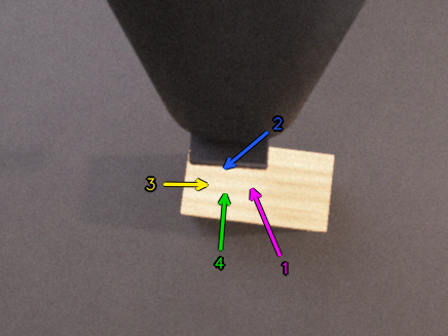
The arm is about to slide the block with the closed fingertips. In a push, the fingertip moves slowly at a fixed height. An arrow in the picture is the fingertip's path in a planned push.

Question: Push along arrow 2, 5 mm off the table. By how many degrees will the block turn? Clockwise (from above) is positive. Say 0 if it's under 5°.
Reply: -27
